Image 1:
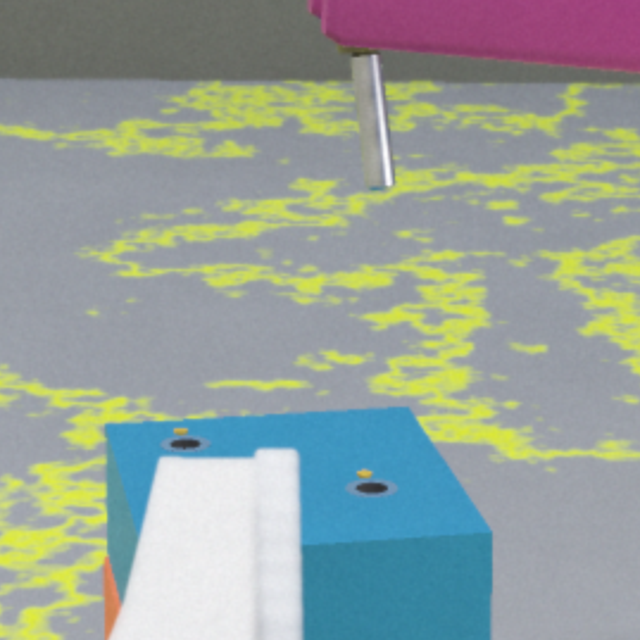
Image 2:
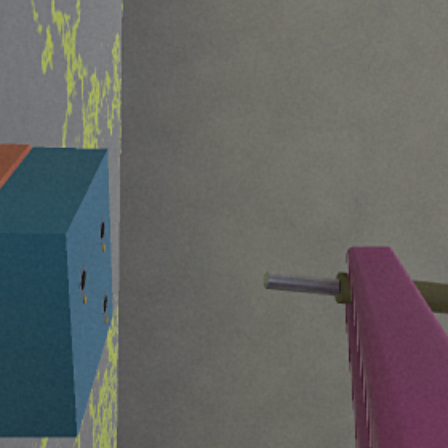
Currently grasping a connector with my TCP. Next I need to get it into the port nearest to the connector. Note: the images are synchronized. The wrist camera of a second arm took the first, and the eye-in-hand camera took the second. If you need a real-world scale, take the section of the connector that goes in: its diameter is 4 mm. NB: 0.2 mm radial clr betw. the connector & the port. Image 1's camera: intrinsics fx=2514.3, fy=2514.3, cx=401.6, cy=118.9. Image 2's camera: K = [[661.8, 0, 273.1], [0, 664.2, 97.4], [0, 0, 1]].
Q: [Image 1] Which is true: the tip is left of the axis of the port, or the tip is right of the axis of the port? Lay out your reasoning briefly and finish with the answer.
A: Tip at (381, 189), port at (371, 488)
Gap along the axis ≈ 40.9 mm
Pushed straight in, it lands at (379, 490)
Its miss has a component of 7.3 px right
Scale that way ≈ 7.56 px/mm
Offset = 7.3 / 7.56 = 1.0 mm
Answer: right

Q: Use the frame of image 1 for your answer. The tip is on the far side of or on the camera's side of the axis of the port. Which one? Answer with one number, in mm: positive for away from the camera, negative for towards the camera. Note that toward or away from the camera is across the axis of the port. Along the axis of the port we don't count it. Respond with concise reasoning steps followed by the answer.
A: Image 1: tip at (381, 189), port at (371, 488)
Image 2: tip at (264, 279), port at (83, 279)
Let g be the gap along the axis, d the offset away from image 1's camera, and s the offset to the right in image 1
s ≈ 1.0 mm
In image 1 it looks 38.1 mm out along the axis: 0.94 g + 0.34 d = 38.1
In image 2 it looks -0.6 mm across the axis (down is positive): 0.93 d + 0.38 s = -0.6
Solving: g = 40.9 mm, d = -1.1 mm
Answer: -1.1

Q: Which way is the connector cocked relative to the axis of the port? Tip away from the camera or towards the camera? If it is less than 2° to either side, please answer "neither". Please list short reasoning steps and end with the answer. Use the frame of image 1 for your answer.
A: Tip at (381, 189)
10 mm back along its center line: (372, 112)
If it were straight, that would be at (381, 113)
The difference has a component of 2.2 px away from the camera
At about 1.57 px/mm, that's 2.2 / 1.57 = 1.4 mm
Its back end leans asin(1.4 / 10) = 8° that way, so its tip points towards the camera
Answer: towards

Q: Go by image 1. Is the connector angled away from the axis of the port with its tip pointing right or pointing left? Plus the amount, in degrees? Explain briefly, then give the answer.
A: Tip at (381, 189)
10 mm back along its center line: (372, 112)
If it were straight, that would be at (381, 113)
The difference has a component of 9.4 px left
At about 7.8 px/mm, that's 9.4 / 7.8 = 1.2 mm
Its back end leans asin(1.2 / 10) = 7° that way, so its tip points right
Answer: 7° right
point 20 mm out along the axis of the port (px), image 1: (372, 343)
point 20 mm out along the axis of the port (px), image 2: (172, 281)
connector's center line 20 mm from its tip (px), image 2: (347, 288)
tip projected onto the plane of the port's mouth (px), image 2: (82, 277)

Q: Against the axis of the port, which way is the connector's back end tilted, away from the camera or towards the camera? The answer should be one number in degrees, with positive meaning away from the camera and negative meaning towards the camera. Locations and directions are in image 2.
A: +9

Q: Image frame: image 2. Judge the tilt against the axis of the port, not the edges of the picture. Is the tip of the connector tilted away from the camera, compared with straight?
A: No
